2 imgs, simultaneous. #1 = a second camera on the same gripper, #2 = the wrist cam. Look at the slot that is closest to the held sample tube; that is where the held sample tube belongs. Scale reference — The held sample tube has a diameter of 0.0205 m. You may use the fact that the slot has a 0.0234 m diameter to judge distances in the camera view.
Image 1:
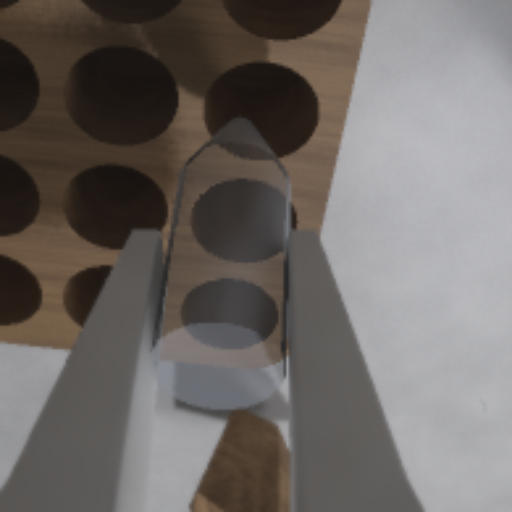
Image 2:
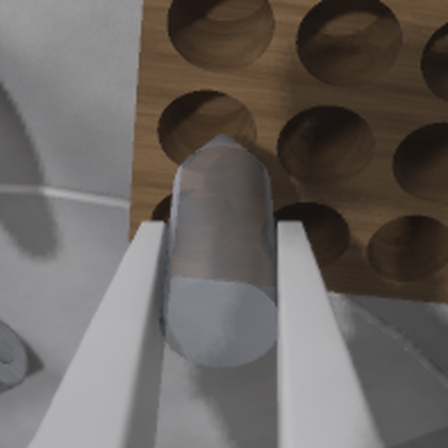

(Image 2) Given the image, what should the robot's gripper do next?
Swing the held sample tube's back end 3.6° away from the camera, pivoting on its tip. Move the held sample tube 4.0 mm left. Then push it straight in.
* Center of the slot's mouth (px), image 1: x=261, y=112
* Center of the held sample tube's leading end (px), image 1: x=240, y=127
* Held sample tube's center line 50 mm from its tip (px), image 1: x=222, y=315
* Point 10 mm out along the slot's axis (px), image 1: x=260, y=139
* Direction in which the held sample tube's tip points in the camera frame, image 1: [0.03, -0.71, 0.71]
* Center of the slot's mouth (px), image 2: x=206, y=133
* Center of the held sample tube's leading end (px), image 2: x=223, y=144
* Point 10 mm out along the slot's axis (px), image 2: x=204, y=157
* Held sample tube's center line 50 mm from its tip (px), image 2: x=220, y=284
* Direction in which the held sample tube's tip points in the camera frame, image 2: [-0.03, -0.62, 0.78]
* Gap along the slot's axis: 5.2 mm
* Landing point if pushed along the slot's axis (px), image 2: x=224, y=132
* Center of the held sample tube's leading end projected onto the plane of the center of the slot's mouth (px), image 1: x=241, y=114

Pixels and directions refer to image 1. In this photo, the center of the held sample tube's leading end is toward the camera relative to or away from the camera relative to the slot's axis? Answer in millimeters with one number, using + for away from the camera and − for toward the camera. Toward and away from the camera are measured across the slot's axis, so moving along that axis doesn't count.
+0.5
